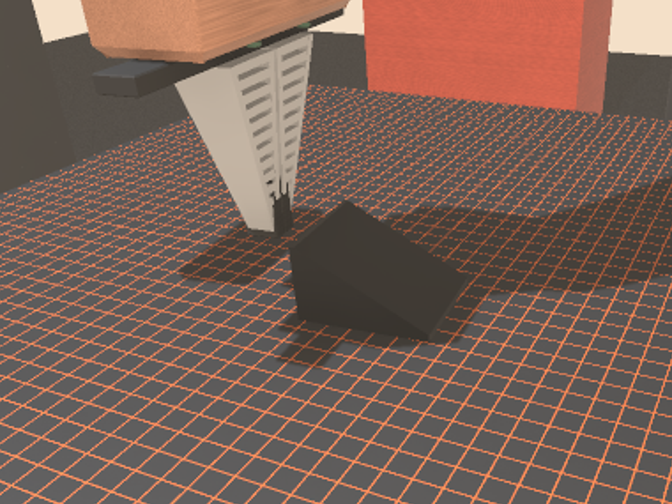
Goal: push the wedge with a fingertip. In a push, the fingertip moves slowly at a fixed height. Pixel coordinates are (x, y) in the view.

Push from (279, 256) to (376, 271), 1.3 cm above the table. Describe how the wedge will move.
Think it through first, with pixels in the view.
In the view, it goes mostly right.
The center of mass is at (367, 274). Projected to the push's height, it's at (366, 270).
The push's line passes through the center of mass.
Pushing right, through the center of mass, slides it with almost no turn.
Answer: It slides along with almost no turn.
